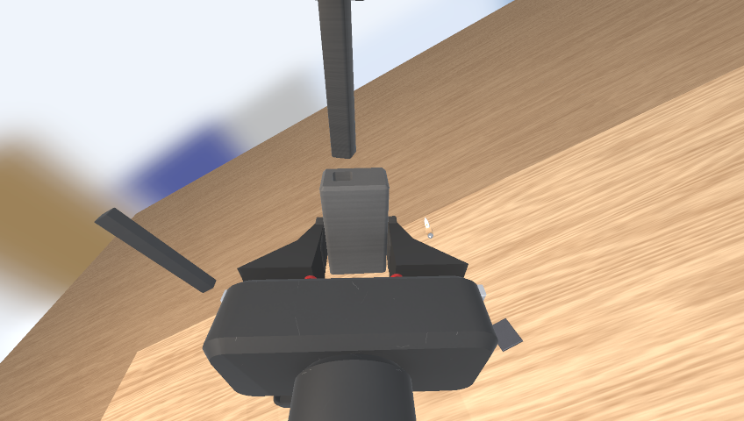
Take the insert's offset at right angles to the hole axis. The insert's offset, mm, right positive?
2 mm

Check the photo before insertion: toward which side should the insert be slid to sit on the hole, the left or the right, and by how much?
The left, 2 mm

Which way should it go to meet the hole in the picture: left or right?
Left

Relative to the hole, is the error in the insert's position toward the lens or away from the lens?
Toward the lens

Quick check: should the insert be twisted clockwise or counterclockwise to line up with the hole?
counterclockwise

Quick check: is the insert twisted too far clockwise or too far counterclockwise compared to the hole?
clockwise
